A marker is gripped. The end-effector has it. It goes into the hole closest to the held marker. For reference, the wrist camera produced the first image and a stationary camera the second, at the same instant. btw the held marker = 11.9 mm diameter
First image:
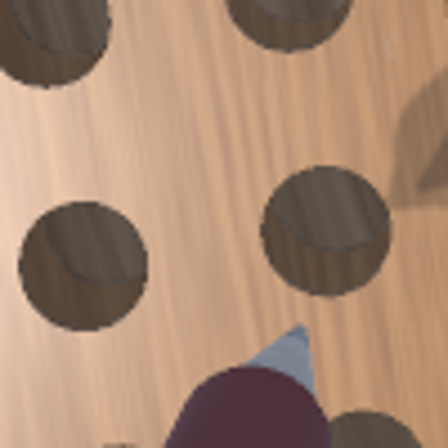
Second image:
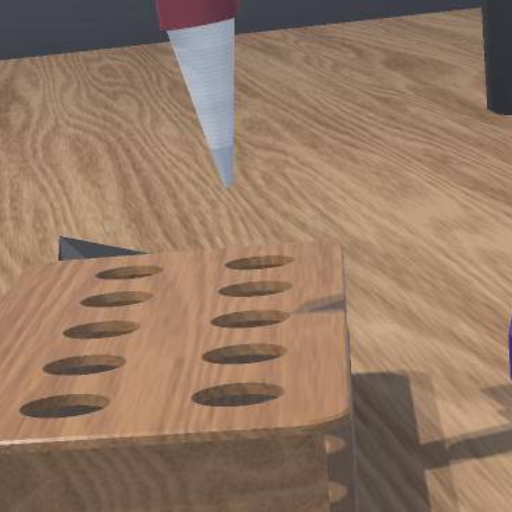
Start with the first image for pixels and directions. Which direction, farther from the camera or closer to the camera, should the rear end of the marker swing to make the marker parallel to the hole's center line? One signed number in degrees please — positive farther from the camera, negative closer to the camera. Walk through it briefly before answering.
Leading end at (300, 331)
20 mm back along its center line: (263, 419)
If it were straight, that would be at (283, 410)
The difference has a component of 13.4 px farther from the camera
At about 12.93 px/mm, that's 13.4 / 12.93 = 1.0 mm
Its rear end leans asin(1.0 / 20) = 3° that way, so its leading end points closer to the camera
Answer: -3
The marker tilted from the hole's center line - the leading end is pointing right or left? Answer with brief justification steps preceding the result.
Leading end at (300, 331)
20 mm back along its center line: (263, 419)
If it were straight, that would be at (283, 410)
The difference has a component of 18.3 px left
At about 12.96 px/mm, that's 18.3 / 12.96 = 1.4 mm
Its rear end leans asin(1.4 / 20) = 4° that way, so its leading end points right
Answer: Right
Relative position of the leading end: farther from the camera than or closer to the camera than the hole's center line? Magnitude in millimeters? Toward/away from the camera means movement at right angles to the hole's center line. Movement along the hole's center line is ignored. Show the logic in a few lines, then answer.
The first image: leading end at (300, 331), hole at (326, 231)
The second image: leading end at (228, 186), hole at (250, 318)
Let g be the gap along the axis, d the offset away from the first image's camera, and s the offset to the right in the first image
s ≈ -0.5 mm
In the first image it looks 8.5 mm out along the axis: 0.26 g + 0.97 d = 8.5
In the second image it looks 20.1 mm out along the axis: 0.98 g - 0.19 d - 0.08 s = 20.1
Solving: g = 21.1 mm, d = 3.1 mm
Answer: Farther, 3.1 mm
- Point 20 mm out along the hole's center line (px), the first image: (313, 293)
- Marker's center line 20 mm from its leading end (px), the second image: (205, 54)
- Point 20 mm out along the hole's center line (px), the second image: (239, 190)
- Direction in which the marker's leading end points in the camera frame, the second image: [0.19, 0.95, 0.23]
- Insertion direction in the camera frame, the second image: [0.11, 0.97, 0.23]
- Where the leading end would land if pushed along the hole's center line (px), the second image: (239, 323)
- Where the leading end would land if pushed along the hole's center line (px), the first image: (314, 262)
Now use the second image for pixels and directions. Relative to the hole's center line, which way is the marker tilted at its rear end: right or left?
Left
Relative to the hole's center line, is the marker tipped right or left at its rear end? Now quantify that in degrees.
Left, 5°
